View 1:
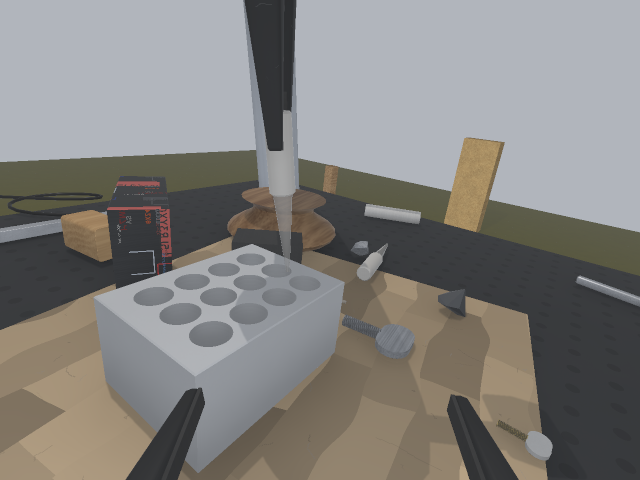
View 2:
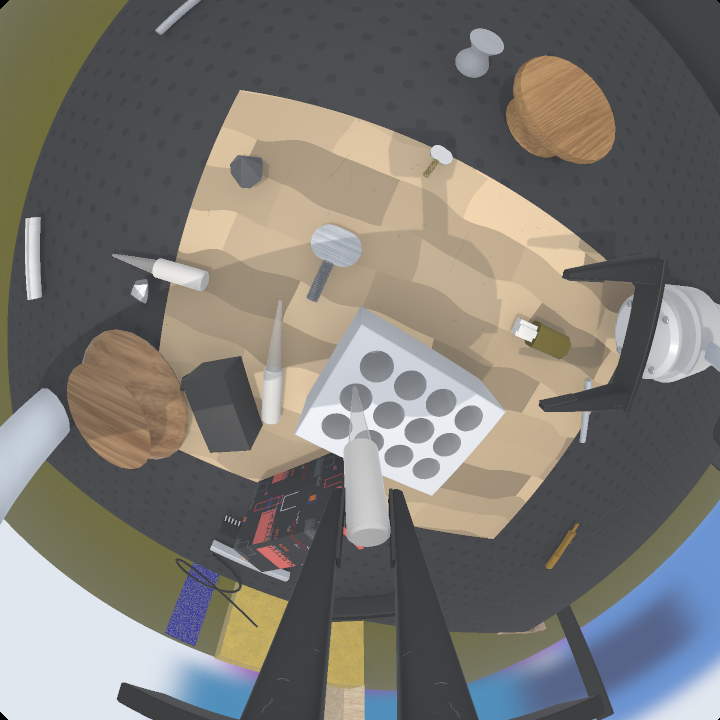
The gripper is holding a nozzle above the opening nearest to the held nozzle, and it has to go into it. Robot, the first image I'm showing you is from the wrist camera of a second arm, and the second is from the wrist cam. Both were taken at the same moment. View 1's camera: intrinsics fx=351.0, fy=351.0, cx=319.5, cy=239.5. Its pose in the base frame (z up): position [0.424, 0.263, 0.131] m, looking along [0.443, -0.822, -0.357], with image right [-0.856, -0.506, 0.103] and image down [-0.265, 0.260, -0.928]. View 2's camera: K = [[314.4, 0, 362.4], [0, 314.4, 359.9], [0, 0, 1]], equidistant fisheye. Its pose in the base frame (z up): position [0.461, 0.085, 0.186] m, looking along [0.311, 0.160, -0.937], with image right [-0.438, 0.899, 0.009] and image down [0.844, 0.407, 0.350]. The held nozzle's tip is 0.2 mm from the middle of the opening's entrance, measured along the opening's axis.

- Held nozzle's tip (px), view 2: (354, 387)
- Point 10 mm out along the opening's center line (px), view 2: (355, 407)
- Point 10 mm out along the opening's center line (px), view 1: (277, 254)
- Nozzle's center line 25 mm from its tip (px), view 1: (285, 230)
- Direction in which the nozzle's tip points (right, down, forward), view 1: [0.02, 0.91, 0.41]
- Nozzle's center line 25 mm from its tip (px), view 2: (357, 417)
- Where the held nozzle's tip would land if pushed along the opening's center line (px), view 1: (287, 271)
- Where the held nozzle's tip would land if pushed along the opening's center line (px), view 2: (354, 387)
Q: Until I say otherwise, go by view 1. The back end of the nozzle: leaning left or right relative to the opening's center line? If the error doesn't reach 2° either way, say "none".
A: Left
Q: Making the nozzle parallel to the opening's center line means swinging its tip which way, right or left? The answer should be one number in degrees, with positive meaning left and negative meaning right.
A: 7
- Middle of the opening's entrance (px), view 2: (356, 398)
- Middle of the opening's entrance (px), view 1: (276, 270)
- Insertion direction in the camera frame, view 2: [-0.01, -0.35, 0.94]
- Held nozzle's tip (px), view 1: (287, 271)
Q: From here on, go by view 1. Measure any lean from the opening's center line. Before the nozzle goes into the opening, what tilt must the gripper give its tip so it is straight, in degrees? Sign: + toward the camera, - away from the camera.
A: +3°
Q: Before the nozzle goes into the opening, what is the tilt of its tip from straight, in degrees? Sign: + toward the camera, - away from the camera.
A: -3°
